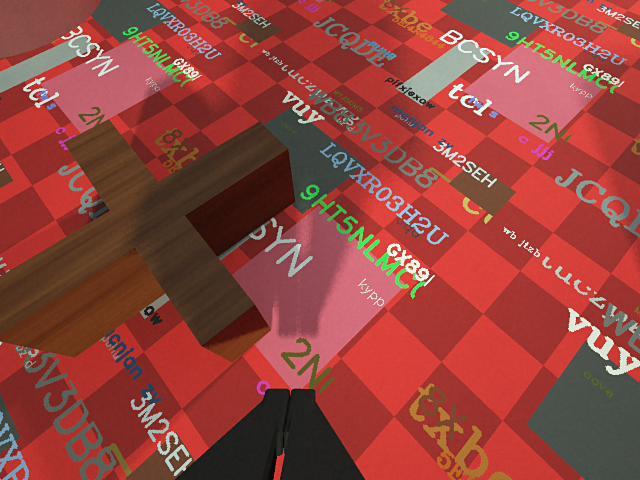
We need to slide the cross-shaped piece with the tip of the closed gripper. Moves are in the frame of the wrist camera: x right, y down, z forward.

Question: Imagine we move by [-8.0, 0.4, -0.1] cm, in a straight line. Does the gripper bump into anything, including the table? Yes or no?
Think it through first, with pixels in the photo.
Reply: Path of the gripper's tip: [290, 399] to [27, 413]
Height above the table: 1.4 cm to 1.4 cm
Nothing is in the way.
Answer: No
